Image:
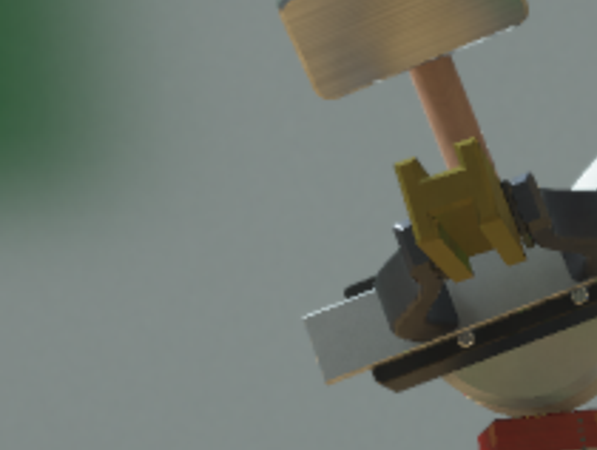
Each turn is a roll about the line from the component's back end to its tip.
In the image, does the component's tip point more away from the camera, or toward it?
Toward

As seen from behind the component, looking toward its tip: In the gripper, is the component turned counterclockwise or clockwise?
Counterclockwise
